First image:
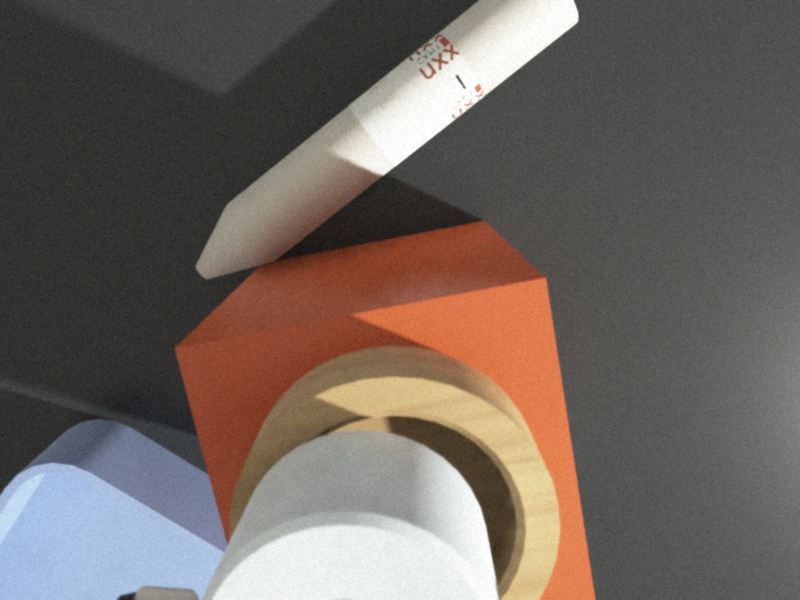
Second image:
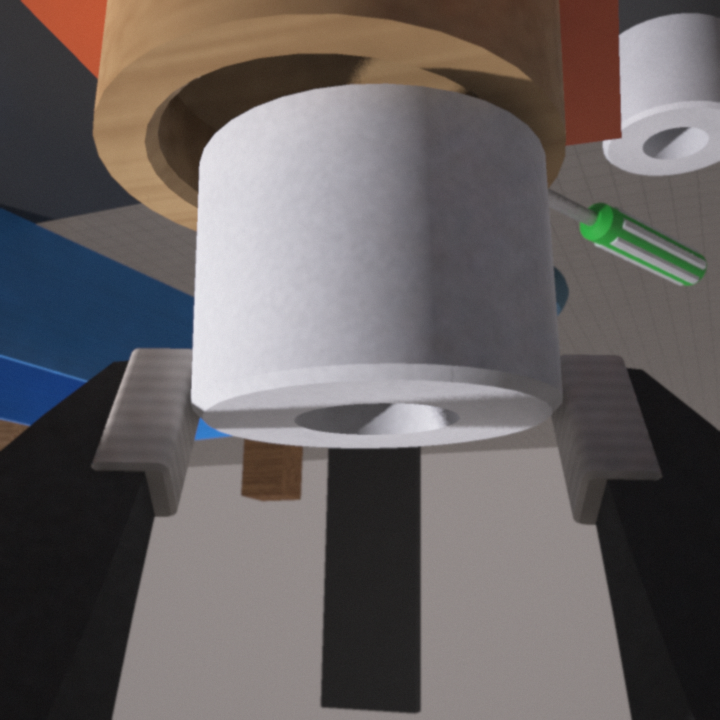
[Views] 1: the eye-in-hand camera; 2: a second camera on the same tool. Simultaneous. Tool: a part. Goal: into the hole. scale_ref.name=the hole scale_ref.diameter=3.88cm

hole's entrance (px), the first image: [395, 534]
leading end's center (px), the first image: [363, 546]
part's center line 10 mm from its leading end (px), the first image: [359, 582]
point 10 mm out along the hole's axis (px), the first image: [395, 571]
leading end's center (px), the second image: [372, 179]
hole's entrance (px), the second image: [331, 166]
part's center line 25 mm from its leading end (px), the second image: [376, 398]
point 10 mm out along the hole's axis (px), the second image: [328, 247]
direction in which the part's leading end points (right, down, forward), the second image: [-0.01, -0.97, 0.25]
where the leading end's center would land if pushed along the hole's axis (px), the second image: [372, 161]
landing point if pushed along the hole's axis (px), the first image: [364, 538]
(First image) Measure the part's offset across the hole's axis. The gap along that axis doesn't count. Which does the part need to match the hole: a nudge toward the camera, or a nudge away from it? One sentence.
It needs a nudge toward the camera.
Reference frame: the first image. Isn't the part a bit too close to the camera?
No
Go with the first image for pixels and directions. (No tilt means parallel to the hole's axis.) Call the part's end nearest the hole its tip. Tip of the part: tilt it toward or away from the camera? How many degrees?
Toward, 2°
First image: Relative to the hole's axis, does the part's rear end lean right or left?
left
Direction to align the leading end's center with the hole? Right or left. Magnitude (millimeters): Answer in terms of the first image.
right, 5 mm
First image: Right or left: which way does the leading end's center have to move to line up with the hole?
right
